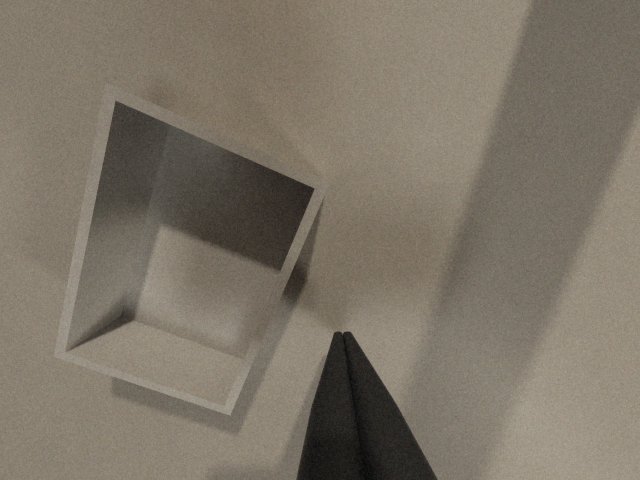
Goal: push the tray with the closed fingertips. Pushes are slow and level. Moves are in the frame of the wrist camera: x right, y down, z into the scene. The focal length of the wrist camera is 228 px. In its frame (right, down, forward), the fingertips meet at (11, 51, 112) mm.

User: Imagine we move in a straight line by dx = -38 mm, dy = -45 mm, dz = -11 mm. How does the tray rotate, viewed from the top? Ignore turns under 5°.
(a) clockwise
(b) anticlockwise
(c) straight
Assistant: b

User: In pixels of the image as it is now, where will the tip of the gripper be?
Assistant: (258, 254)

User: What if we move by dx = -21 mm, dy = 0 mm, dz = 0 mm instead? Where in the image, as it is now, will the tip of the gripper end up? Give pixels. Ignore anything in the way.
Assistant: (299, 344)

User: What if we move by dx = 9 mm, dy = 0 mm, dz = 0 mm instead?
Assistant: (361, 344)

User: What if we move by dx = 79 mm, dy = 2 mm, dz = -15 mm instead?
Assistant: (532, 365)
